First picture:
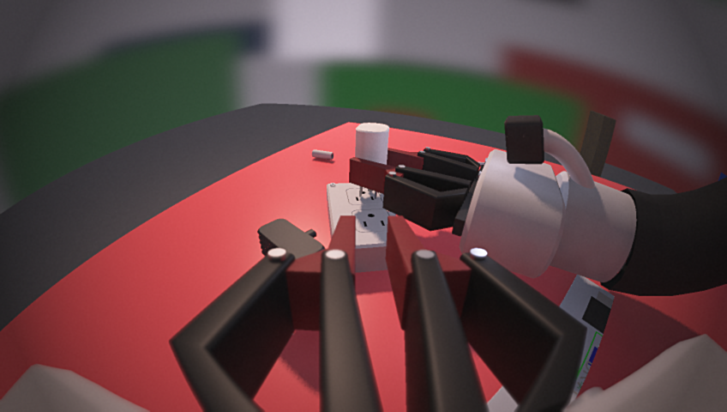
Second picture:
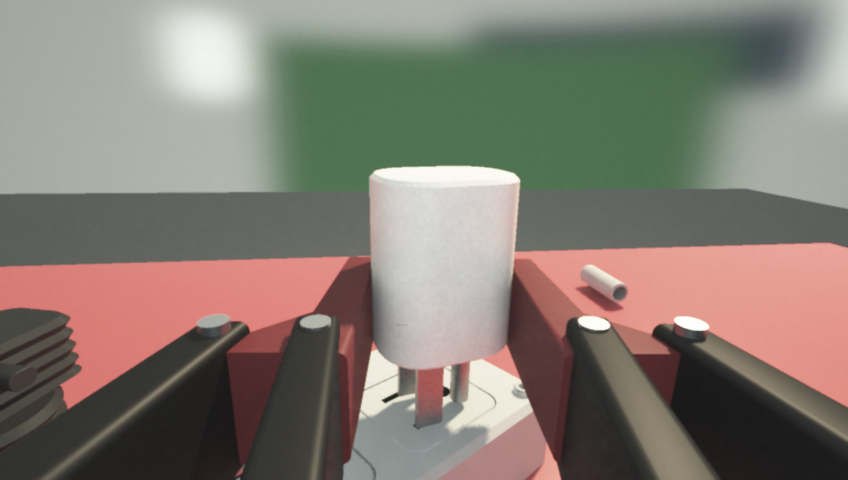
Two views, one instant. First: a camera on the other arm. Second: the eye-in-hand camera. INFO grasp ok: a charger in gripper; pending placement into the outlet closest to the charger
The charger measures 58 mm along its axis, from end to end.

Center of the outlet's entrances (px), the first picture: (363,195)
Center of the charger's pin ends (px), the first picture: (369,193)
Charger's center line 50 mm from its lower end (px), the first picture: (372,136)
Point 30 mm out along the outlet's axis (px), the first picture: (365,162)
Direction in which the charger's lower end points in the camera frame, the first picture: [-0.04, 0.87, 0.49]
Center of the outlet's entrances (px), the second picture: (424,400)
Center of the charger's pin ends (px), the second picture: (437,403)
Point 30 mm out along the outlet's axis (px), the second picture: (426,292)
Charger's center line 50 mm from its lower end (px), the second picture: (443,207)
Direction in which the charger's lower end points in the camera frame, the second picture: [-0.02, 0.96, 0.28]
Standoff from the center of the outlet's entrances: 1.4 mm
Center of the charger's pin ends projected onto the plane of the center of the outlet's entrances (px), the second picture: (437,408)
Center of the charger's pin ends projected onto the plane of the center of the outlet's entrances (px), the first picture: (369,195)
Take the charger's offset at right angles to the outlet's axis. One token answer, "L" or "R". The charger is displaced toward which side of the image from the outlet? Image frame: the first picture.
R
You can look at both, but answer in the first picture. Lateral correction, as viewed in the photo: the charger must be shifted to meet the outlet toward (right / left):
Left
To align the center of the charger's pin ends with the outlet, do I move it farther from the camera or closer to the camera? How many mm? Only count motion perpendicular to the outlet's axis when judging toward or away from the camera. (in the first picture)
Closer, 1.3 mm
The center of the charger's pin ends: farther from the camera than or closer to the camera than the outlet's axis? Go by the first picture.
Farther
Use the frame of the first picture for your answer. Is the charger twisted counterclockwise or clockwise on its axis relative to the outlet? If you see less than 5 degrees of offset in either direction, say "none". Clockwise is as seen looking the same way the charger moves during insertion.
Clockwise
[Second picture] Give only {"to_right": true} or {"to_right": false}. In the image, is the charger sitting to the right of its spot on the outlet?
{"to_right": true}
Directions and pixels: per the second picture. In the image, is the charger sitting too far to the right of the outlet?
Yes
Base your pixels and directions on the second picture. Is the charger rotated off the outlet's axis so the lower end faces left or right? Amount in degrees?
0.0 degrees
